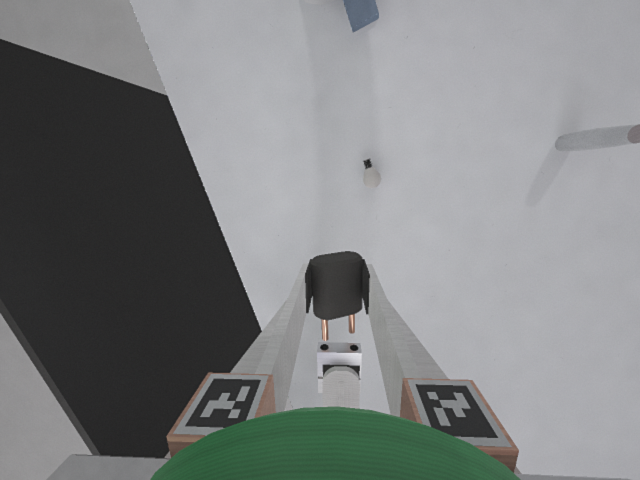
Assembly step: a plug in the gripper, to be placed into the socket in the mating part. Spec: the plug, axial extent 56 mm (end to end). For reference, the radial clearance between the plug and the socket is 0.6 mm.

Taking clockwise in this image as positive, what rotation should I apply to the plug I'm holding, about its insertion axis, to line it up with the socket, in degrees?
+22°
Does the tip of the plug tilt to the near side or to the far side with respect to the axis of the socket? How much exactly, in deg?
Near side, 3 degrees
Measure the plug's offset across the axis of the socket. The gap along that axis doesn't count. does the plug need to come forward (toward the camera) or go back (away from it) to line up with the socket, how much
forward, 7.8 mm
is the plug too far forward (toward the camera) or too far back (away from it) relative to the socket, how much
too far back, 7.8 mm
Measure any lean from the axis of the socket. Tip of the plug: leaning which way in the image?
Right
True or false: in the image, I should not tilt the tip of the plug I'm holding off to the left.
False
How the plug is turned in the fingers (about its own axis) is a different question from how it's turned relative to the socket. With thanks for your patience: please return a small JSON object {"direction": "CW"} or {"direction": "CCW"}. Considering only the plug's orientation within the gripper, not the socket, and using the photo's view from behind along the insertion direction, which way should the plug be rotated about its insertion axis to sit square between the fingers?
{"direction": "CW"}
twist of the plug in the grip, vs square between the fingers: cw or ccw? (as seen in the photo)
ccw
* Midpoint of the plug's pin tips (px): (338, 335)
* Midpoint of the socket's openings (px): (339, 347)
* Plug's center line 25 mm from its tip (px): (337, 301)
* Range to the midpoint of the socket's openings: 17.2 cm
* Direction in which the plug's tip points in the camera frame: [0.04, 0.97, 0.25]
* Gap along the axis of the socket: 2.6 mm
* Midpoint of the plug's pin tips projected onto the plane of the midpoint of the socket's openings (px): (338, 338)
